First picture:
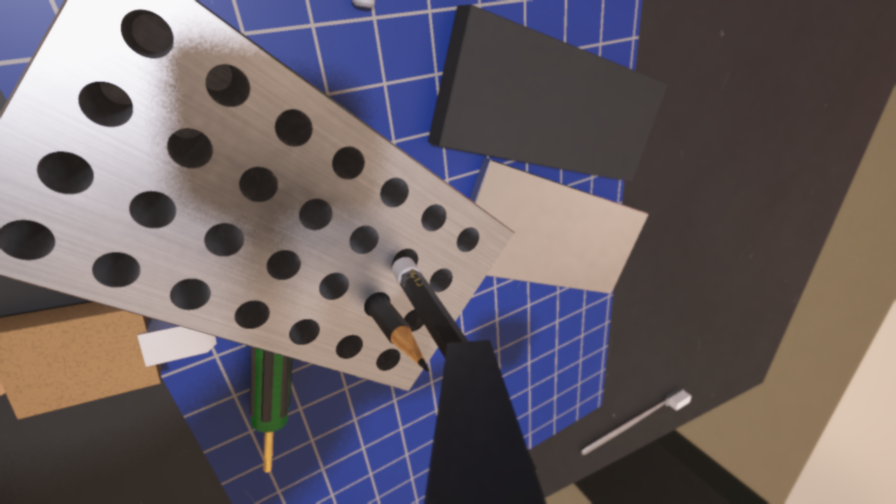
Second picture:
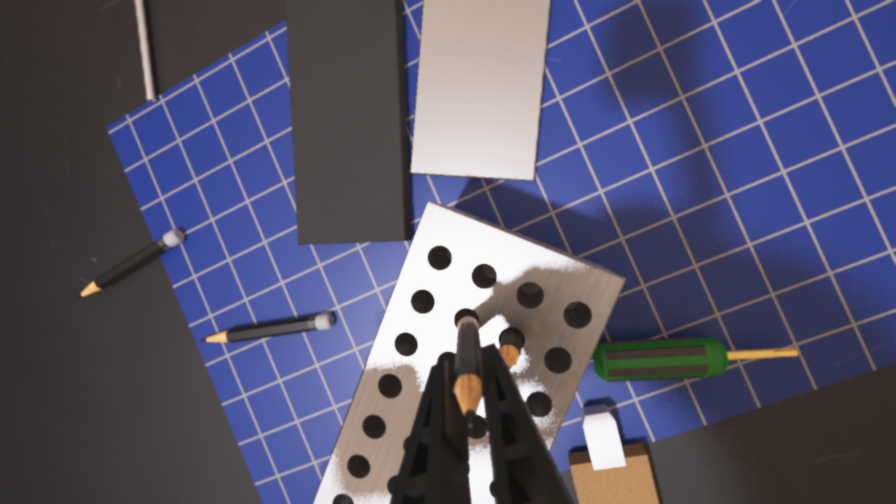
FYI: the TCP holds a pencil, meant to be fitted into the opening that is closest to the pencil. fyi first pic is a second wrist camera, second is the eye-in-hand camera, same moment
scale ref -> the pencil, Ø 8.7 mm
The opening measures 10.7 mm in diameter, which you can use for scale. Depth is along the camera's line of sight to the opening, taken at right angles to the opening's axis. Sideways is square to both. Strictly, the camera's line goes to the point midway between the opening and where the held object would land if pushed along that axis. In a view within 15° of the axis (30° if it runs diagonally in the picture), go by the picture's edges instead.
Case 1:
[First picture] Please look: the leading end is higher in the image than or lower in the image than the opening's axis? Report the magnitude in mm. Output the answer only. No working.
2 mm lower
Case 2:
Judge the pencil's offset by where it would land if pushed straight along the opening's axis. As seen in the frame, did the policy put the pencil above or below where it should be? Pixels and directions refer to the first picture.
Below
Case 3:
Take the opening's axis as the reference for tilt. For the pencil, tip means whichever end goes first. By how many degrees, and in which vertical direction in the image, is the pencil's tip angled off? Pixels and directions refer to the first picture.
8° up
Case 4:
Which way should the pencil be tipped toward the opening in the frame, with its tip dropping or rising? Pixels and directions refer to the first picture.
dropping
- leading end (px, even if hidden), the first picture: (402, 265)
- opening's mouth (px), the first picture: (405, 261)
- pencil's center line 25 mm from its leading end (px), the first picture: (429, 307)
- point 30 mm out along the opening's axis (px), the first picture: (444, 299)
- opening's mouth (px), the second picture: (466, 320)
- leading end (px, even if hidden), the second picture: (468, 326)
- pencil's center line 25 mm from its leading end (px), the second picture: (468, 344)
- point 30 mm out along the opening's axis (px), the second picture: (453, 338)
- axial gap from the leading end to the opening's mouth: 2 mm
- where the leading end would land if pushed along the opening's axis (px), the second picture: (468, 325)
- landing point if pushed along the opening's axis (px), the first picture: (400, 263)
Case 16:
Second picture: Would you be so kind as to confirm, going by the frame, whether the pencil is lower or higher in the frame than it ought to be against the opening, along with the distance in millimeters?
Lower, 2 mm
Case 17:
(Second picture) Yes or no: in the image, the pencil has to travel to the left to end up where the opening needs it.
Yes
